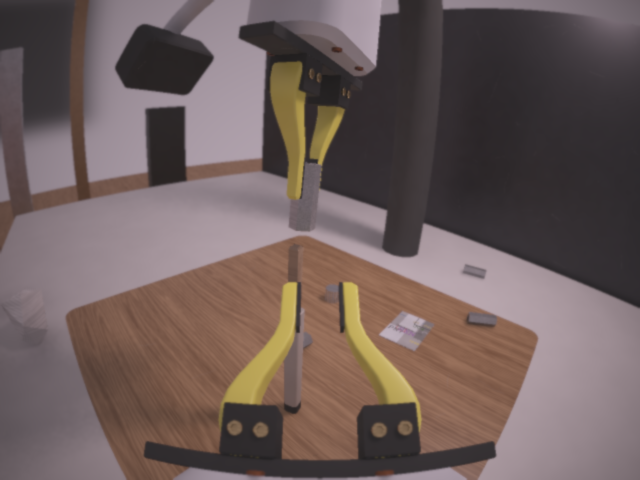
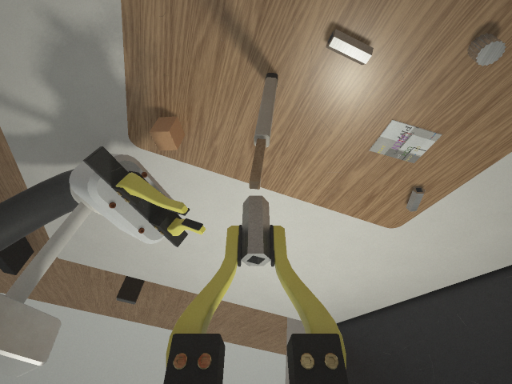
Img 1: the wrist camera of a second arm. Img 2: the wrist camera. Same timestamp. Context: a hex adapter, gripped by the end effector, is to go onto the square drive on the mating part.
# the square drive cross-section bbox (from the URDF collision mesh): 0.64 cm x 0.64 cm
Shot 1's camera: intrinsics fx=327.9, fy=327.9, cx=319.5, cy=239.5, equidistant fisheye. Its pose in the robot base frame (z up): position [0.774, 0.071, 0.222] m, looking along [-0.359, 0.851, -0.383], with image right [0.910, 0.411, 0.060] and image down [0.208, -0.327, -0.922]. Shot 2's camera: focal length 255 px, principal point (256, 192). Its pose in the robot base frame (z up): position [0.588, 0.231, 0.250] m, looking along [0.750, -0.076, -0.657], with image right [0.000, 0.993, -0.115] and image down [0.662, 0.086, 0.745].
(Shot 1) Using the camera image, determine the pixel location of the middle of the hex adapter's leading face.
(301, 228)

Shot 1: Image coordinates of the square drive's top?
(296, 245)

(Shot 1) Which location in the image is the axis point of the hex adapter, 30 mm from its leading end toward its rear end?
(306, 173)

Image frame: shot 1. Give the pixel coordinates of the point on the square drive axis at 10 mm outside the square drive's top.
(296, 228)

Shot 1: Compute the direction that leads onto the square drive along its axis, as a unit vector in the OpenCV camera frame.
[-0.06, 0.92, 0.38]

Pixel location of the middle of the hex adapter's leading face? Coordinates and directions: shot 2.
(255, 202)

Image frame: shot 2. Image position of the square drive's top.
(254, 186)

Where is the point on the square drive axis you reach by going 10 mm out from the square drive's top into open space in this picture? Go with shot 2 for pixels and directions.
(252, 199)

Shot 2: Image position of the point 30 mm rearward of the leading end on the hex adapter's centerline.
(255, 250)

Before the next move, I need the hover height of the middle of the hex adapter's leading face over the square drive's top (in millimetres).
10.0 mm

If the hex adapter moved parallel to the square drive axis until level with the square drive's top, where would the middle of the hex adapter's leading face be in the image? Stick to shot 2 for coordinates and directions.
(257, 189)

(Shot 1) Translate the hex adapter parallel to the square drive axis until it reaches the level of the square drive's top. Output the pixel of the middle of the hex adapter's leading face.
(301, 245)

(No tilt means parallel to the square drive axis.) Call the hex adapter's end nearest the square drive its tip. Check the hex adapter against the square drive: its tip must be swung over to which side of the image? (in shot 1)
Right

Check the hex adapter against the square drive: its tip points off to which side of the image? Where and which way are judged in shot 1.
Left

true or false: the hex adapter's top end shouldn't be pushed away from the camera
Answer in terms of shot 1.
true

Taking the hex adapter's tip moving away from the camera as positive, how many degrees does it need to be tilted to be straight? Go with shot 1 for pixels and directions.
6°

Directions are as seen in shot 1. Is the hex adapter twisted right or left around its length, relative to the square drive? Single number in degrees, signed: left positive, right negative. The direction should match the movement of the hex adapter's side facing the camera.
29

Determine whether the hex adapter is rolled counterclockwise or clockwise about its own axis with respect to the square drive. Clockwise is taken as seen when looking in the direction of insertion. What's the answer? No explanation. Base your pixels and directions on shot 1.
Clockwise

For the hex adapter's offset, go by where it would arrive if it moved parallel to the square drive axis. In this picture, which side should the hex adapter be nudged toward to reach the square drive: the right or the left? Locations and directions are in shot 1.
It should be nudged toward the left.

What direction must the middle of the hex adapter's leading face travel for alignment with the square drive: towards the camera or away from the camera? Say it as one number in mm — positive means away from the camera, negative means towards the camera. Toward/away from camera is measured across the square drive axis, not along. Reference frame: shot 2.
-1.9
